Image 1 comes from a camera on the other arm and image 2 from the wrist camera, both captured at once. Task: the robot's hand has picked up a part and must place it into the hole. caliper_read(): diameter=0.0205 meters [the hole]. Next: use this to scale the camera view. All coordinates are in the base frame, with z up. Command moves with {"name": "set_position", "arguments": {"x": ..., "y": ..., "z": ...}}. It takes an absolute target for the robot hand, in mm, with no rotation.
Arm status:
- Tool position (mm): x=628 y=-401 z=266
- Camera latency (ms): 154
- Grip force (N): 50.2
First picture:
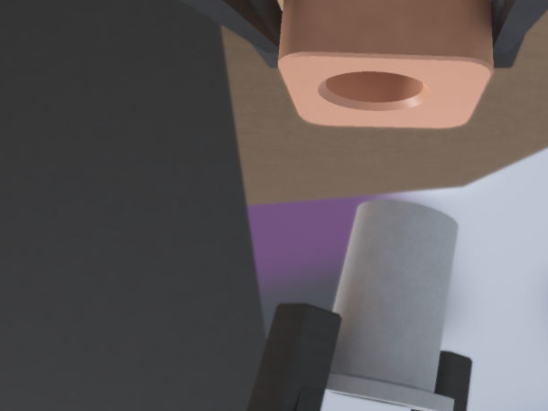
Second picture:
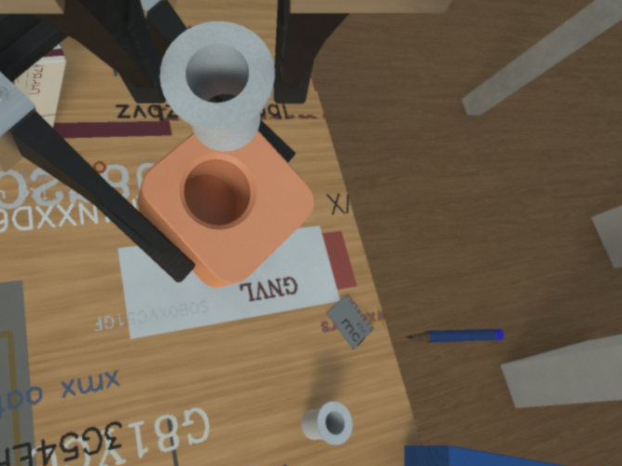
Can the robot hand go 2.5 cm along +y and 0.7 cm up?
{"name": "set_position", "arguments": {"x": 628, "y": -376, "z": 273}}
